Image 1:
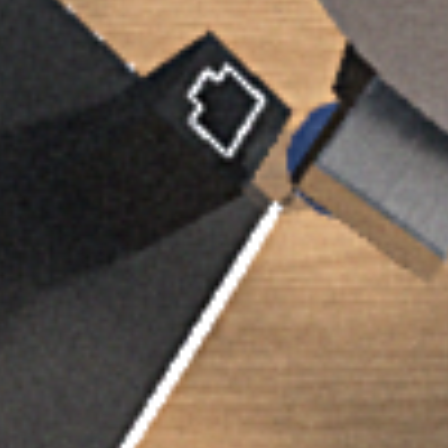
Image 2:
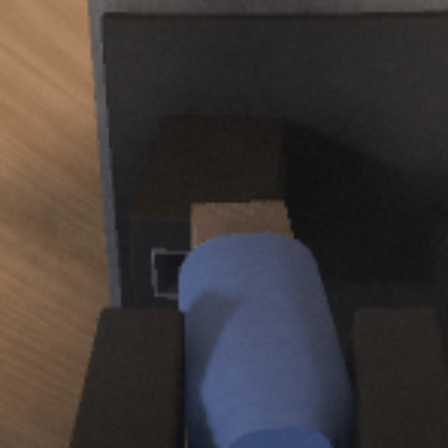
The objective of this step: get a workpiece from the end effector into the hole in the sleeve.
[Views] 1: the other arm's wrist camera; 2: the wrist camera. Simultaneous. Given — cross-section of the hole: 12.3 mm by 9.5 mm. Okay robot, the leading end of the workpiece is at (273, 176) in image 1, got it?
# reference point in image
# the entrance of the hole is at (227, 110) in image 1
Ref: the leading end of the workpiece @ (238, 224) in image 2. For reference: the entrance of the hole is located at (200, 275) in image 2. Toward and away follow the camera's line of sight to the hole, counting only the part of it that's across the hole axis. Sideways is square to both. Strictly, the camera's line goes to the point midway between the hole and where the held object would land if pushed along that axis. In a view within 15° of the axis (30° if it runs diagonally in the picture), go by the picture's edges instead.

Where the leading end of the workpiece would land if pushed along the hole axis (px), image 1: (261, 182)
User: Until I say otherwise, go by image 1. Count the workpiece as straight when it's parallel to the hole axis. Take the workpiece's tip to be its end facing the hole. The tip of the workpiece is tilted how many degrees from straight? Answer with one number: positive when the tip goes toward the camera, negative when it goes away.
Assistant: -8°
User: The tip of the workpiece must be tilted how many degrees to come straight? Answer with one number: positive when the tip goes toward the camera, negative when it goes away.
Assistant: +8°
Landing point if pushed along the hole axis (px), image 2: (240, 211)
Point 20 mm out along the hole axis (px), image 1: (305, 61)
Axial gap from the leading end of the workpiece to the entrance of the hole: 3.1 mm
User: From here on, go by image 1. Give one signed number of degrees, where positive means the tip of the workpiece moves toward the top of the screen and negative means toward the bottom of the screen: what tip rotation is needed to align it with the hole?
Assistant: -7
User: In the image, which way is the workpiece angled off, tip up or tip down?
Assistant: Tip up
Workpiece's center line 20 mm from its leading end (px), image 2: (251, 304)
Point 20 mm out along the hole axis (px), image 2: (179, 366)
